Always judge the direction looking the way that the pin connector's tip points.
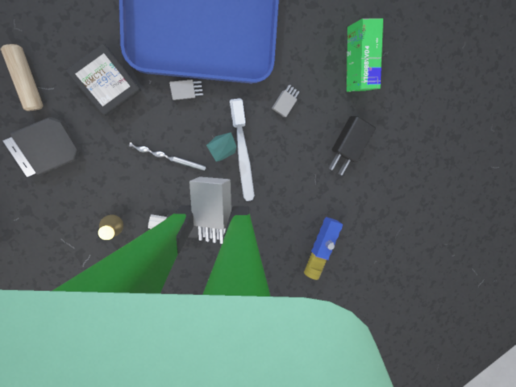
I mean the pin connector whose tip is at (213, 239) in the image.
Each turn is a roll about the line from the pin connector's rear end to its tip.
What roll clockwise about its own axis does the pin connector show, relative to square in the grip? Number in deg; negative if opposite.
18
